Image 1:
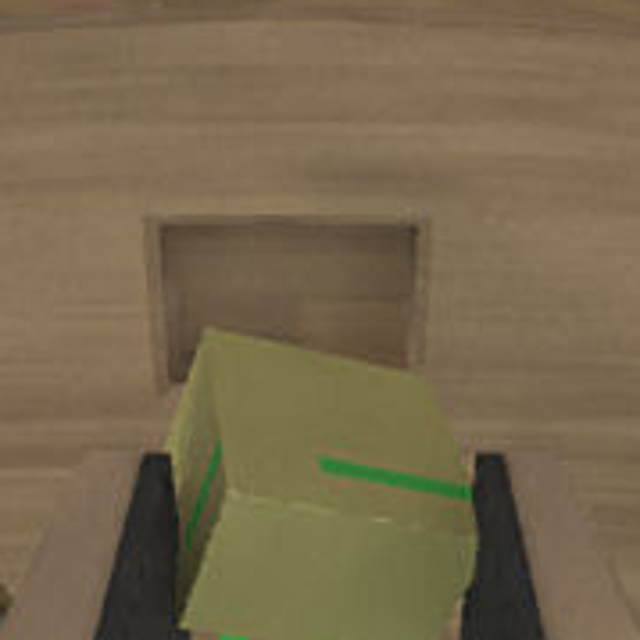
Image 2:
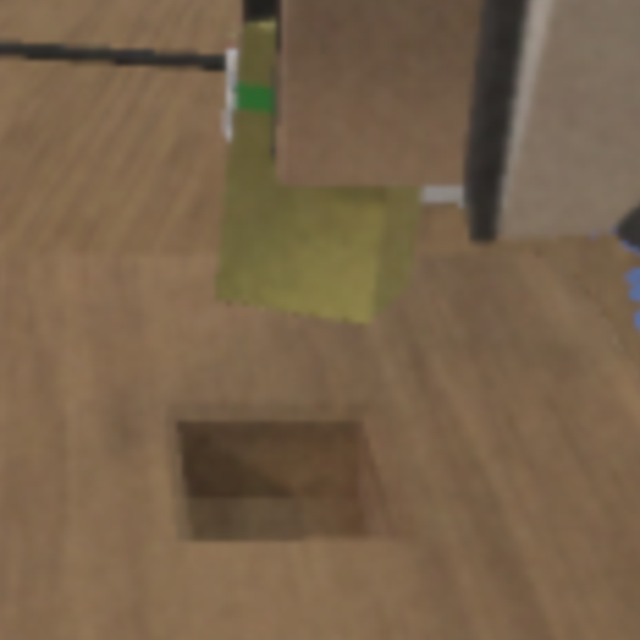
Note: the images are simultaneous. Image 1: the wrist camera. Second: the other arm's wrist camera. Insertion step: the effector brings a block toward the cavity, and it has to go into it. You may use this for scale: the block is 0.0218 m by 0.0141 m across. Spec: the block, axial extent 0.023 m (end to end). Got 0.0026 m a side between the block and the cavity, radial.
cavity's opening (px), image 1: (287, 311)
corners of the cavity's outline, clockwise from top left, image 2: (176, 409), (363, 407), (401, 531), (192, 534)
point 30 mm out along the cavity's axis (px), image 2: (295, 165)
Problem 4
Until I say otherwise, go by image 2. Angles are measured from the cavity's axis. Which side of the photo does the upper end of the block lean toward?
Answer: The right.
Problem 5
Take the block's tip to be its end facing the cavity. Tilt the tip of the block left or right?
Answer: Right
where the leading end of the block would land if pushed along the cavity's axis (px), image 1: (300, 333)
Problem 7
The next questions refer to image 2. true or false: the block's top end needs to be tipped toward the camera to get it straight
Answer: true
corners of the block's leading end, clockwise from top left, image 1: (205, 326), (428, 377), (373, 490), (163, 451)
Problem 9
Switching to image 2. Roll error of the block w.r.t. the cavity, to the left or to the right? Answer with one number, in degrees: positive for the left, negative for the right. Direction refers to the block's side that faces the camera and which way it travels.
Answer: 19
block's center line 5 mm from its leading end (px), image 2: (323, 238)
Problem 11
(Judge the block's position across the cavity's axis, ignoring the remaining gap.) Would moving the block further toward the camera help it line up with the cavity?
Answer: Yes
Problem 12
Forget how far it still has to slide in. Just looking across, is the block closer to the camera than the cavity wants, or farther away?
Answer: farther away
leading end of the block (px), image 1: (295, 413)
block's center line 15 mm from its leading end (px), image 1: (319, 515)
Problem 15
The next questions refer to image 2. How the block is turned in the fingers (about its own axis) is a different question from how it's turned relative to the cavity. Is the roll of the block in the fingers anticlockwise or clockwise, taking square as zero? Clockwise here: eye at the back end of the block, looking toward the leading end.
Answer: clockwise
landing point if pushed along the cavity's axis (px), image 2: (308, 460)
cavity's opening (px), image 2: (283, 466)
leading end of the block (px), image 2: (316, 292)
